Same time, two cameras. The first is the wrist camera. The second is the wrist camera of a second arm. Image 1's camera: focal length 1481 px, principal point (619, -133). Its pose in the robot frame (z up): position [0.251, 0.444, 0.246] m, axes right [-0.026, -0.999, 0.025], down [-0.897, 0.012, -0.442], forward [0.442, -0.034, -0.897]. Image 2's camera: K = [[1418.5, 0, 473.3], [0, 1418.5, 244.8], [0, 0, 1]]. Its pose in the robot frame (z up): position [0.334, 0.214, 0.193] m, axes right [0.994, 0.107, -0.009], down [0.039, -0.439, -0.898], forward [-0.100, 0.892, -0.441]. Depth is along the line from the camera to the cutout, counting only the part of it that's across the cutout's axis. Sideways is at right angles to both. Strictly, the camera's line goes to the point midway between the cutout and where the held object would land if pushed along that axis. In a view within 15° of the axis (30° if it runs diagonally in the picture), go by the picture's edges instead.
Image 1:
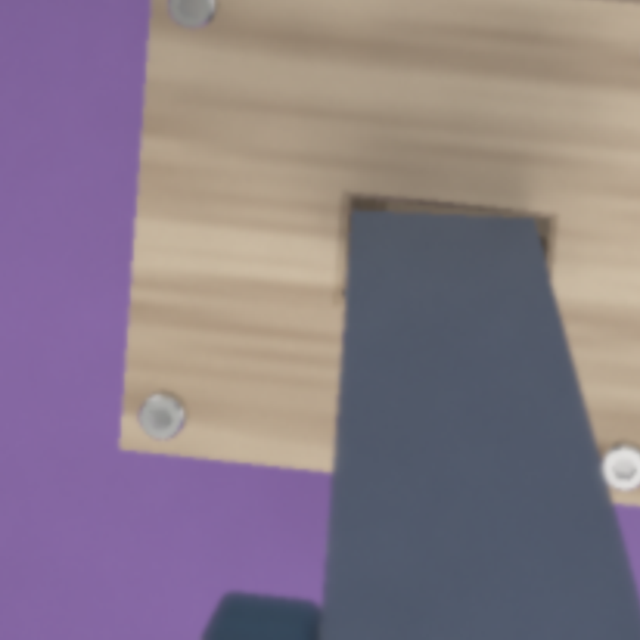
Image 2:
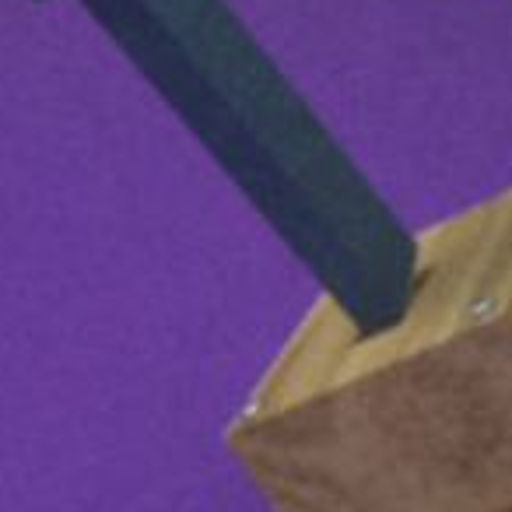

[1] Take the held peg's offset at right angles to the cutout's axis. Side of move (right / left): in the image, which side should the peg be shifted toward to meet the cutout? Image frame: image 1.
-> Right
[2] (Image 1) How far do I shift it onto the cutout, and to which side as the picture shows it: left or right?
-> 1 mm to the right
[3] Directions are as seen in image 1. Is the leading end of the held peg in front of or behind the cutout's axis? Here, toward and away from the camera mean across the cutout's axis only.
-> in front
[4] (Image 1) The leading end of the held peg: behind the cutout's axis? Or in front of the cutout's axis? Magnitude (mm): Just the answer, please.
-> in front, 2 mm
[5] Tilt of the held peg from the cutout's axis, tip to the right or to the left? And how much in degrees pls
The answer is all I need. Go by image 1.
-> left, 10.2°
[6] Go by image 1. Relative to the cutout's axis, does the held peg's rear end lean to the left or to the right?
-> right
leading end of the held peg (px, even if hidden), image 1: (440, 249)
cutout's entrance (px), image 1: (444, 259)
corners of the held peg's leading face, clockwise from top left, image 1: (360, 216), (523, 222), (518, 282), (355, 276)
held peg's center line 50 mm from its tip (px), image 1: (458, 449)
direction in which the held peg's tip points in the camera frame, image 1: [-0.15, -0.11, 0.98]
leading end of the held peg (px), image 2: (394, 292)
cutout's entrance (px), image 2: (390, 305)
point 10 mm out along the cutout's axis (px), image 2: (364, 264)
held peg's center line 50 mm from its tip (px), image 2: (238, 101)
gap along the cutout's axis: 2 mm
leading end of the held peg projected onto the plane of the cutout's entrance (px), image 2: (399, 300)
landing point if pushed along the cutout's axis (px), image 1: (442, 243)
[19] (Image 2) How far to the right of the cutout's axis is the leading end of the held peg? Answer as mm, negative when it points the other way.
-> 2
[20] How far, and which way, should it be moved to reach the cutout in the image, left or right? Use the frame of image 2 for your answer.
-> 2 mm left
